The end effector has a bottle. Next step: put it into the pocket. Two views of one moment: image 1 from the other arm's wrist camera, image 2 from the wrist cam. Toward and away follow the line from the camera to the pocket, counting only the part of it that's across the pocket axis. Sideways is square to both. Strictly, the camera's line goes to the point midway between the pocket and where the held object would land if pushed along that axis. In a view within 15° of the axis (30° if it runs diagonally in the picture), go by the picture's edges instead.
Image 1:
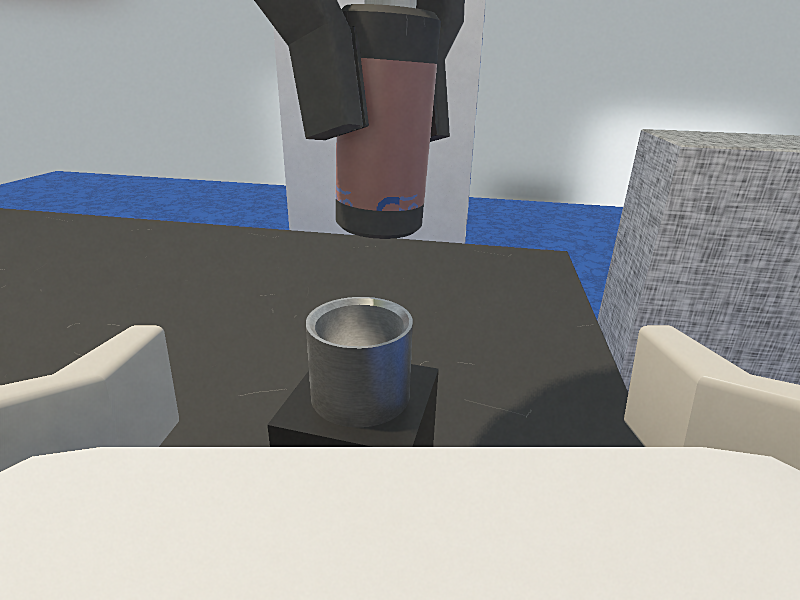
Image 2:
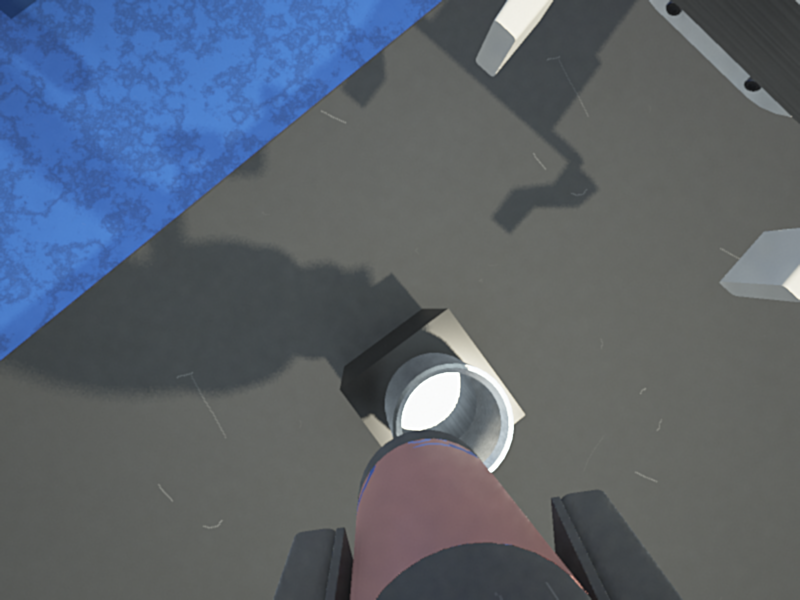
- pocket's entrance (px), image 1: (359, 320)
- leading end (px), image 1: (378, 226)
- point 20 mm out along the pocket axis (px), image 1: (358, 271)
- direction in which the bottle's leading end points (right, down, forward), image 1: [-0.07, 0.90, 0.43]
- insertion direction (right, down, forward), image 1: [-0.02, 0.90, 0.43]
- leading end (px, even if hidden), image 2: (424, 493)
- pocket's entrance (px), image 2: (453, 425)
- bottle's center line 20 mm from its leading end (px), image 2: (436, 532)
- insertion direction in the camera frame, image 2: [-0.10, 0.02, 0.99]
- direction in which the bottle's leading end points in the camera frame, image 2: [-0.07, 0.05, 1.00]
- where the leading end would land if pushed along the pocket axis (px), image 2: (408, 451)
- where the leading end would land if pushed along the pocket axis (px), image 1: (378, 302)
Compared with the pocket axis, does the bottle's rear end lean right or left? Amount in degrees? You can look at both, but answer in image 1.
right, 3°
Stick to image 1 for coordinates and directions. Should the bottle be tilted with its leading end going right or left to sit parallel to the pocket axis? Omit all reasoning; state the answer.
right
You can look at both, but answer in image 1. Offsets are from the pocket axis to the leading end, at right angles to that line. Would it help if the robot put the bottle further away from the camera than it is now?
No
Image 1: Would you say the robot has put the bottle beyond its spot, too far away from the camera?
Yes
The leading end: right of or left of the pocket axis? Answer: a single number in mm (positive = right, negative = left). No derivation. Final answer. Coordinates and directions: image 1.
7.4
